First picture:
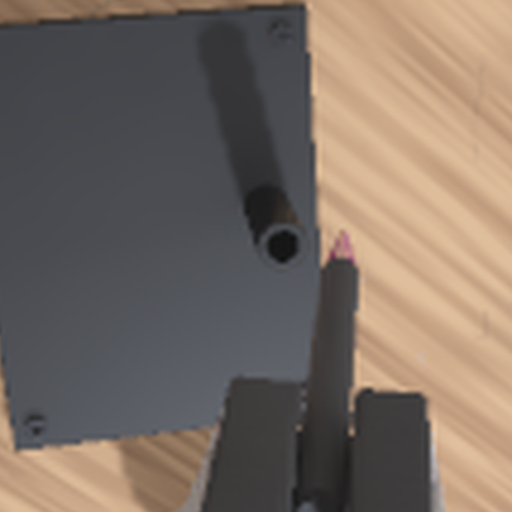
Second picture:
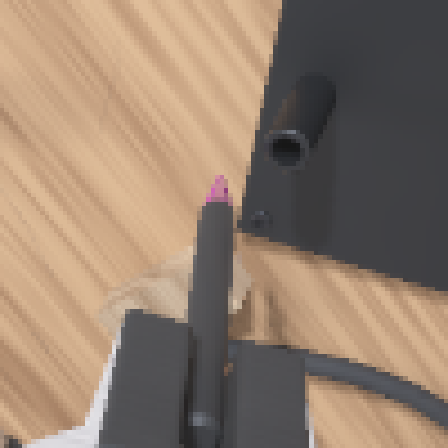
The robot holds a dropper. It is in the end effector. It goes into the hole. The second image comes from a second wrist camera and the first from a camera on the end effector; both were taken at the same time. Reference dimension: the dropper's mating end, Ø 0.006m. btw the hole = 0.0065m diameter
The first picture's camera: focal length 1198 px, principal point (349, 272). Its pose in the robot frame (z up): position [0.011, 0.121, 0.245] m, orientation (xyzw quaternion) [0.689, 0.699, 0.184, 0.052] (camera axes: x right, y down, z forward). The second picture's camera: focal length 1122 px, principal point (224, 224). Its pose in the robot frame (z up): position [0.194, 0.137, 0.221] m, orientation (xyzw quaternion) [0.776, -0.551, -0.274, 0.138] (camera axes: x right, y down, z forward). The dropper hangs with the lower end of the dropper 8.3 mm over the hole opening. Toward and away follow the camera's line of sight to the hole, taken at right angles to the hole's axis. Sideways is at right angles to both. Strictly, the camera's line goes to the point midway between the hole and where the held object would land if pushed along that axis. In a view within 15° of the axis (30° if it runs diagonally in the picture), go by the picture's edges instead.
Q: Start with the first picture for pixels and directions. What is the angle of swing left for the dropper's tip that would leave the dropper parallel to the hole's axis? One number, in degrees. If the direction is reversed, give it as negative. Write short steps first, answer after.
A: Tip at (343, 232)
50 mm back along its center line: (330, 380)
If it were straight, that would be at (405, 336)
The difference has a component of 87.5 px left
At about 6.95 px/mm, that's 87.5 / 6.95 = 12.6 mm
Its tail end leans asin(12.6 / 50) = 15° that way, so its tip points right
Answer: 15
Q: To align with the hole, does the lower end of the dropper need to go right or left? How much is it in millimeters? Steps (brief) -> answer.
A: Tip at (343, 232), hole at (283, 246)
Gap along the axis ≈ 8.3 mm
Pushed straight in, it lands at (336, 218)
Its miss has a component of 59.8 px right
Scale that way ≈ 5.32 px/mm
Offset = 59.8 / 5.32 = 11.2 mm
Answer: 11.2 mm left
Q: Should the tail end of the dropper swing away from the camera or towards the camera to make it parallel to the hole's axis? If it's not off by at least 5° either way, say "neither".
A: neither
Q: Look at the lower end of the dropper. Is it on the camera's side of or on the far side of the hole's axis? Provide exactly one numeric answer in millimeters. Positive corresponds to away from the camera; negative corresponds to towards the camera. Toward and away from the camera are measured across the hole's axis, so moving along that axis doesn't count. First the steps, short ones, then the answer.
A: The first picture: tip at (343, 232), hole at (283, 246)
The second picture: tip at (220, 176), hole at (286, 151)
Let g be the gap along the axis, d the offset away from the first picture's camera, and s the offset to the right in the first picture
s ≈ 11.3 mm
In the first picture it looks 1.8 mm out along the axis: 0.33 g + 0.94 d - 0.07 s = 1.8
In the second picture it looks 9.8 mm out along the axis: 0.52 g - 0.71 d + 0.48 s = 9.8
Solving: g = 8.2 mm, d = -0.1 mm
Answer: -0.1
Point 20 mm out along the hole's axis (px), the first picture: (298, 282)
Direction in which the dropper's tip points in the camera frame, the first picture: [0.04, -0.46, 0.89]
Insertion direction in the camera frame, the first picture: [-0.18, -0.33, 0.93]
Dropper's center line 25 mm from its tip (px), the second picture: (215, 237)
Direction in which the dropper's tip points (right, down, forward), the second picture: [0.04, -0.46, 0.89]
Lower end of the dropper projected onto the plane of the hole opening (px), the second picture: (232, 156)
